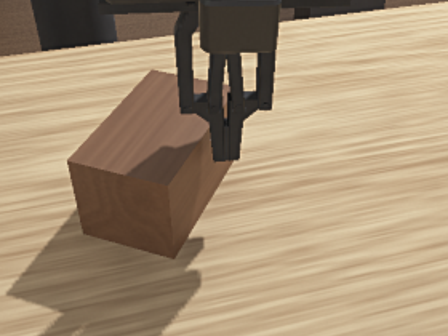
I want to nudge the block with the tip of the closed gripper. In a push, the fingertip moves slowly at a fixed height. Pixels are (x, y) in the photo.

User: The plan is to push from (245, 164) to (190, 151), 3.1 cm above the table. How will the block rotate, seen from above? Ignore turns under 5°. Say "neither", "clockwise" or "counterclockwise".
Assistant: counterclockwise
